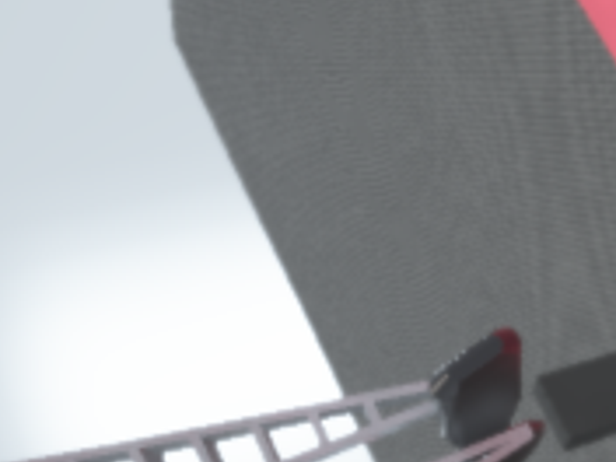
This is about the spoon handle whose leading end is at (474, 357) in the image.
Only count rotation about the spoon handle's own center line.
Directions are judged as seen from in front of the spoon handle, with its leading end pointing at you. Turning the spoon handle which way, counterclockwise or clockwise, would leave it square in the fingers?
Clockwise

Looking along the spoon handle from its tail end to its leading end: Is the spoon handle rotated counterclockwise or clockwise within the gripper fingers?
Clockwise
